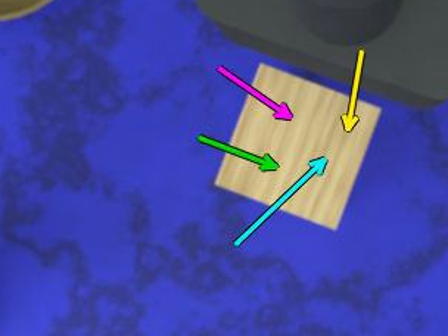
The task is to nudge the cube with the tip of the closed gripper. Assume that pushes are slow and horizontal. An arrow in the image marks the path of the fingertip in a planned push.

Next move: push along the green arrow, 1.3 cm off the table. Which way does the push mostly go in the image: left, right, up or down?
right

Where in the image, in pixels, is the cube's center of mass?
(302, 147)

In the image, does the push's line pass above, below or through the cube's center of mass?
Below it

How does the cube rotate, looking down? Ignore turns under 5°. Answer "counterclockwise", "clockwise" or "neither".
counterclockwise
